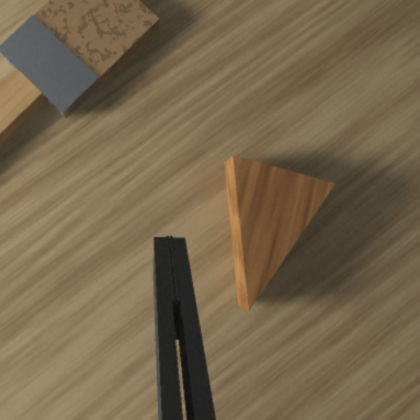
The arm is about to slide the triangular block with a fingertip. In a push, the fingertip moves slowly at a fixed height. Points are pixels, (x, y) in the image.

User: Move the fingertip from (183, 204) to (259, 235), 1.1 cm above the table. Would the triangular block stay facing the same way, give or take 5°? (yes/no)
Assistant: no
